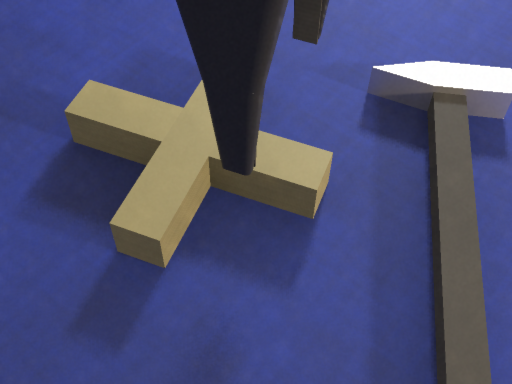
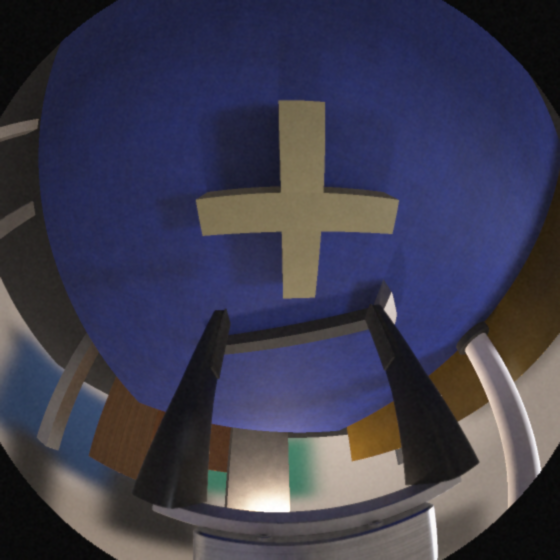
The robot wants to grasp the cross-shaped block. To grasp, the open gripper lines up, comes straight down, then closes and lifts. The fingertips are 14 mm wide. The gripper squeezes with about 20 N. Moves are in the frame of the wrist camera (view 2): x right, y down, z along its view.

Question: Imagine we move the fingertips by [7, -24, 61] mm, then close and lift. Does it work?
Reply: Yes
